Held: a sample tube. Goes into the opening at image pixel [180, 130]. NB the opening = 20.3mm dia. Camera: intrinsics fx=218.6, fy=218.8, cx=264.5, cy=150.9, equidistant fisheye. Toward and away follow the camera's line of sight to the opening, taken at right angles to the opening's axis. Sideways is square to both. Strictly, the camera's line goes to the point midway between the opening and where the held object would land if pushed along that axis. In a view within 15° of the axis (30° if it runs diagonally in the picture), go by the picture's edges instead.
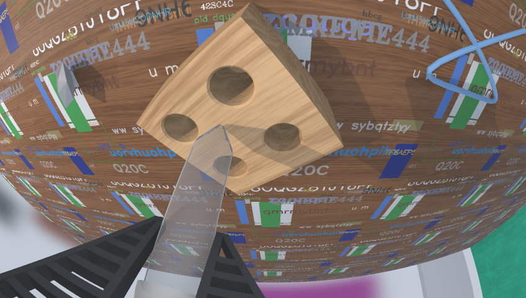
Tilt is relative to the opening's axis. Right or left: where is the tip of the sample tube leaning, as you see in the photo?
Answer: right

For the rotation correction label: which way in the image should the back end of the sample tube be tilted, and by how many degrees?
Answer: Right, 3°

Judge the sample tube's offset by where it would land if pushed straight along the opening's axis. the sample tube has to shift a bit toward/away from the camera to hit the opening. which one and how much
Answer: away, 13.9 mm

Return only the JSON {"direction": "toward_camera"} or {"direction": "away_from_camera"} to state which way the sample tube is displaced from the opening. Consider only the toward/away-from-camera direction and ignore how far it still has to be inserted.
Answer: {"direction": "toward_camera"}

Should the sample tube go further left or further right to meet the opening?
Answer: left

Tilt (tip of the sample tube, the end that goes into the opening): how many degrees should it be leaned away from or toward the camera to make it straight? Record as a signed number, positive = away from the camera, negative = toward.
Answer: -2°

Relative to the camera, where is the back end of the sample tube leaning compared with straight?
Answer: Toward the camera
